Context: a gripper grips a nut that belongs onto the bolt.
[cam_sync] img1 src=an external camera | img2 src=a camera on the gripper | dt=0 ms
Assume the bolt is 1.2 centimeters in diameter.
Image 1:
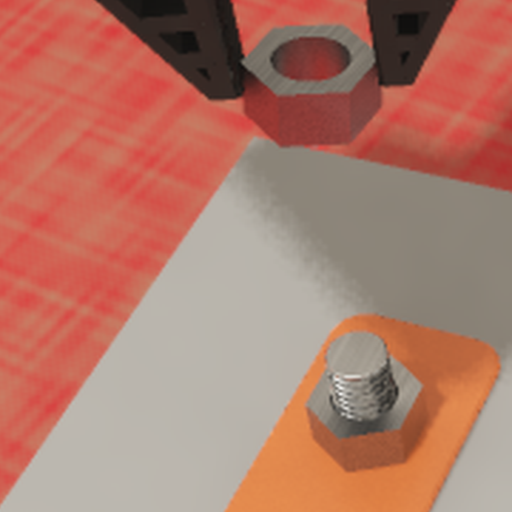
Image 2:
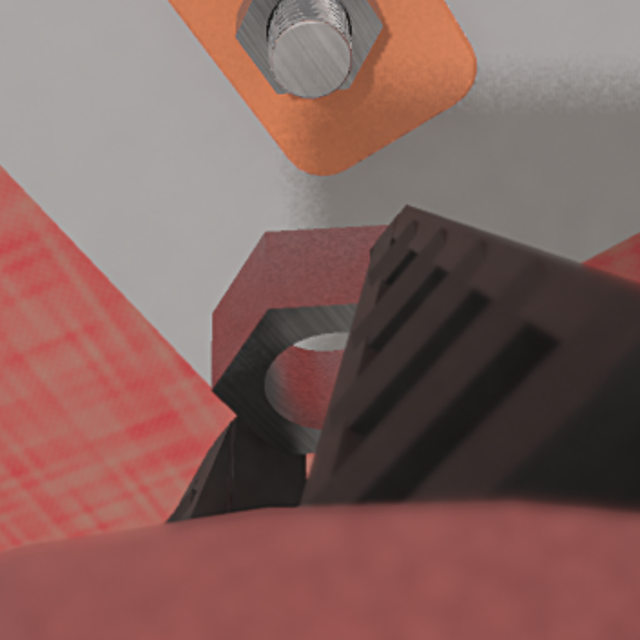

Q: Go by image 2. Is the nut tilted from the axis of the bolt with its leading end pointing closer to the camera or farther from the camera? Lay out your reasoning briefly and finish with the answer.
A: If it were straight, the nut would be seen about 35° from end-on
It's seen about 44° from end-on
Its tail end leans 44 - 35 = 9° farther from the camera, so its leading end points closer to the camera
So: closer
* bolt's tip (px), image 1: (356, 353)
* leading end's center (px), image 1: (313, 111)
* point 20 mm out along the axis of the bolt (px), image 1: (341, 277)
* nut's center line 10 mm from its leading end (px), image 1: (310, 59)
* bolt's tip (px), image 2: (311, 61)
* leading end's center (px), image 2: (328, 304)
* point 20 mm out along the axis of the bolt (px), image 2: (316, 123)
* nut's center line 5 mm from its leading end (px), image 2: (332, 341)
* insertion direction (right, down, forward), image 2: [-0.02, -0.59, 0.81]
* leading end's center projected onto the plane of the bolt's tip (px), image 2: (309, 65)
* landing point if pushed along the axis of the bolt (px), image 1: (359, 352)
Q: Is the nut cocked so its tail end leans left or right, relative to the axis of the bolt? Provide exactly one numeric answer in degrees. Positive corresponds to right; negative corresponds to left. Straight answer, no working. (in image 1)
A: +7
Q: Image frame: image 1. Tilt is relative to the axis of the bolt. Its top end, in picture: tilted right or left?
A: right
